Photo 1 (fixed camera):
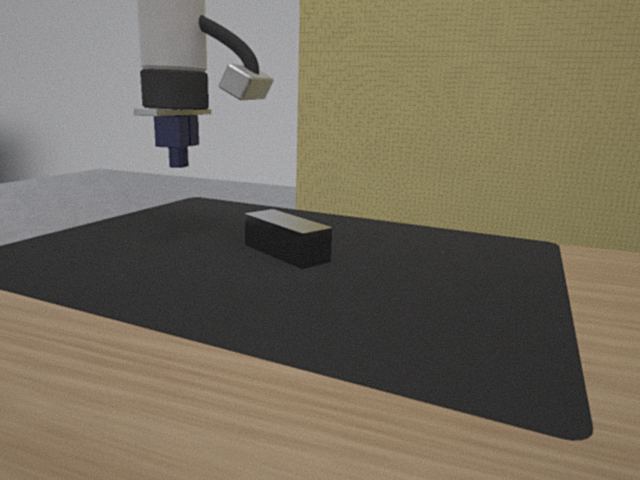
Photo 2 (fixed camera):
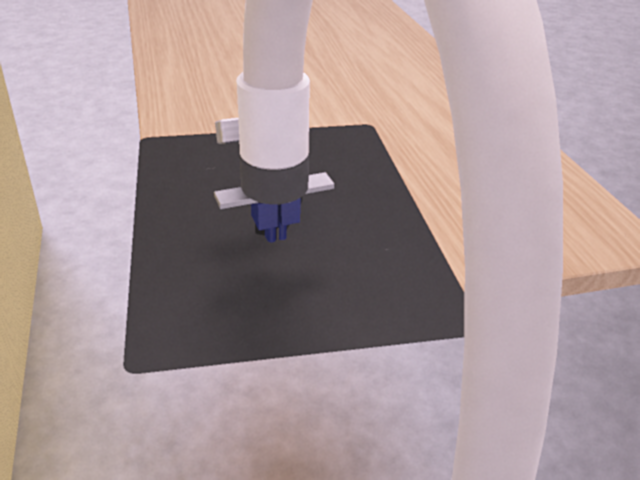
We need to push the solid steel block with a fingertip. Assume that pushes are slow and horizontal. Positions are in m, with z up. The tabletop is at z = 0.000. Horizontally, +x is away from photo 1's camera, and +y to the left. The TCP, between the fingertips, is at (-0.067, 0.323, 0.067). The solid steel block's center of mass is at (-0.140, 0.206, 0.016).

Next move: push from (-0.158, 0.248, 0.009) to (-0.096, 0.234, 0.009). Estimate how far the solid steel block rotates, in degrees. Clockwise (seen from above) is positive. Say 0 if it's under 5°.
34
